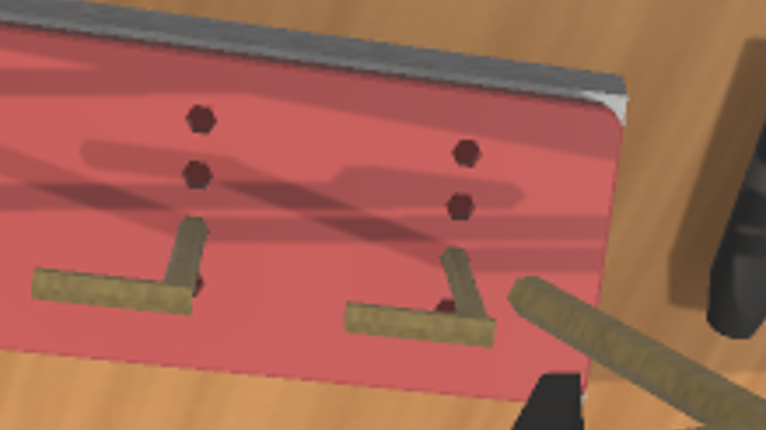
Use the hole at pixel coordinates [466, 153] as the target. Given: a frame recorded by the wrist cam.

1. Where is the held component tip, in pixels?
(526, 294)

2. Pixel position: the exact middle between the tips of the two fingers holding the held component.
(693, 411)

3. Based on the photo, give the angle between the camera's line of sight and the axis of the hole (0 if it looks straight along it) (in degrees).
10.0°

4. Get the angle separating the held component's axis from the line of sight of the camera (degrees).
26.4°

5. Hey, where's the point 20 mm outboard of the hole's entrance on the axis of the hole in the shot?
(481, 183)

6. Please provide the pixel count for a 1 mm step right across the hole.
8.7

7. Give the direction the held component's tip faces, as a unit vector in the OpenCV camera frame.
[-0.45, -0.33, 0.83]

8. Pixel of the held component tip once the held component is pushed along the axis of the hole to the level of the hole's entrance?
(447, 120)

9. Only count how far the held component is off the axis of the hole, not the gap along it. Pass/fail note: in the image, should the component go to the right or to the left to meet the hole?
To the right

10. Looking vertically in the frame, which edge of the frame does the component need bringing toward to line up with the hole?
The bottom edge

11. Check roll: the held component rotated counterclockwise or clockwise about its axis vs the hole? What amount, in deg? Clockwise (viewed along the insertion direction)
Hard to tell from this view: probably between 1.0° clockwise and 29.0° counterclockwise. I'd look again from closer, or from another side.

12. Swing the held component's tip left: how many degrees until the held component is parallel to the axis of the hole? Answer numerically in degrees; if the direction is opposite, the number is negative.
-17.0

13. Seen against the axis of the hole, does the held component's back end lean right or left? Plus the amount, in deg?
Right, 17.0°
